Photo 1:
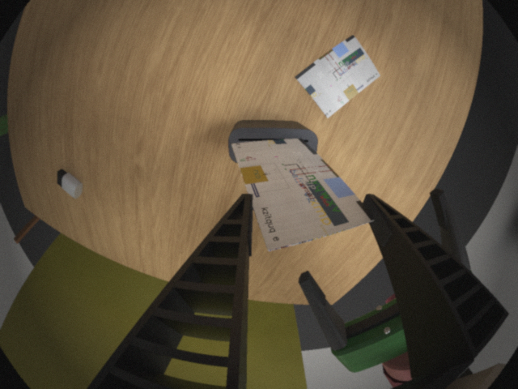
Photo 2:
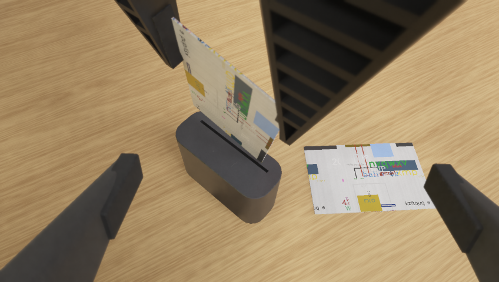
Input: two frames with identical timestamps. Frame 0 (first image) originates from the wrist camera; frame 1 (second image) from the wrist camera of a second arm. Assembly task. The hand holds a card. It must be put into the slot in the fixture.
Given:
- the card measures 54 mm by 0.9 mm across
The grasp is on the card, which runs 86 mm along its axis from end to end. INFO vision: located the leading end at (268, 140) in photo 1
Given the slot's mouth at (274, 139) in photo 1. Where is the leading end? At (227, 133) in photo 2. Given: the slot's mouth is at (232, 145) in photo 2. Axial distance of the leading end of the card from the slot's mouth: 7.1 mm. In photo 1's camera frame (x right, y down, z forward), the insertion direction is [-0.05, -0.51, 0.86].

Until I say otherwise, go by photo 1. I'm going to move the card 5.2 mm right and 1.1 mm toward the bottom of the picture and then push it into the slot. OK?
Not yet. Swing the card's rear end 13° left and 11° toward the top of the picture, pivoting on its leading end. Then make that move, and guide it straight in.
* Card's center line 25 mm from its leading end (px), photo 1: (280, 157)
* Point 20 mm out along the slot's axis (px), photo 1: (277, 146)
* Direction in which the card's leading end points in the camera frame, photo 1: [-0.26, -0.64, 0.72]
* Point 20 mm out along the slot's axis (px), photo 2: (232, 126)
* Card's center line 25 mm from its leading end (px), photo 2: (227, 119)
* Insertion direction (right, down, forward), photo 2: [-0.03, 0.52, 0.85]
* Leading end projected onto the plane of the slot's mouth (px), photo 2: (227, 139)
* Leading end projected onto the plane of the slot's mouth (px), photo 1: (267, 138)
